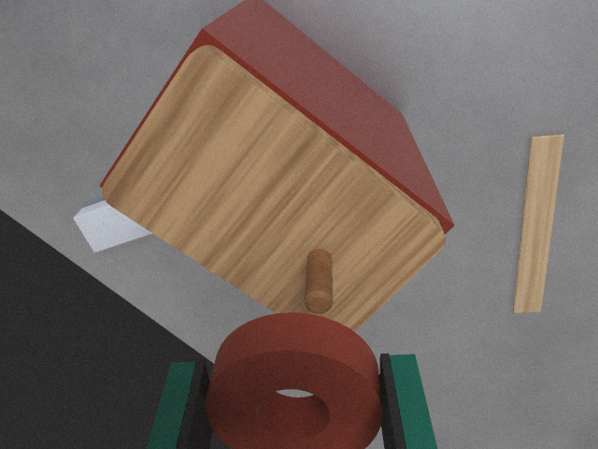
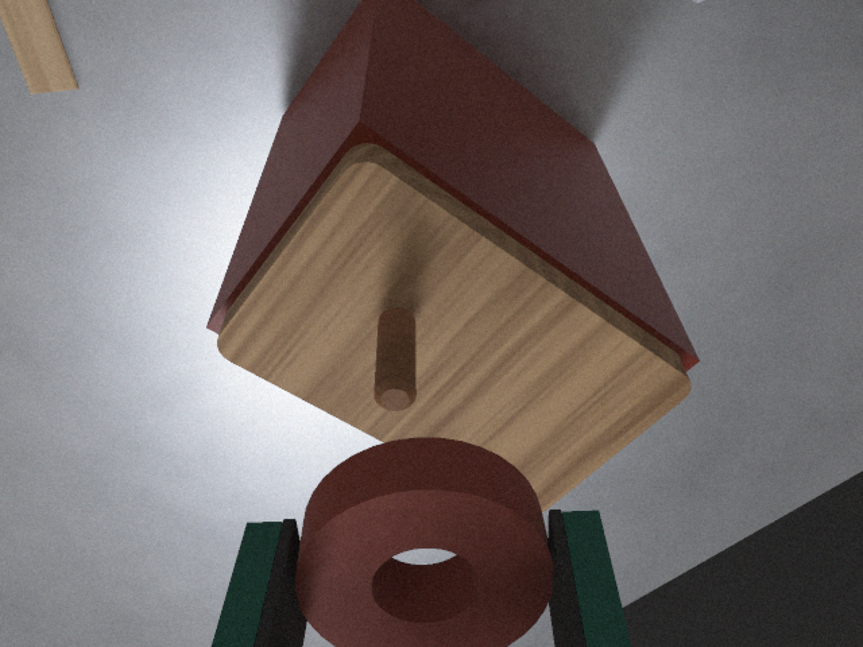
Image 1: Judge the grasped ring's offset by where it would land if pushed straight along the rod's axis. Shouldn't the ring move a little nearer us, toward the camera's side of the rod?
No
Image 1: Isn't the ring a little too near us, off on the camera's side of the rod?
Yes
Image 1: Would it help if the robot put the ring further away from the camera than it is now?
Yes
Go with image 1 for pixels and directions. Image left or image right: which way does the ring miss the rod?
Image left
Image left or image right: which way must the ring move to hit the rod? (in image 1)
Image right
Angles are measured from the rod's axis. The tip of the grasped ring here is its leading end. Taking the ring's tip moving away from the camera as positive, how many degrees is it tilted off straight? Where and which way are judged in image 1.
-5°
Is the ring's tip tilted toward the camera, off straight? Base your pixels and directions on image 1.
Yes.
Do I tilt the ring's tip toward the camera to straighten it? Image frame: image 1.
No.
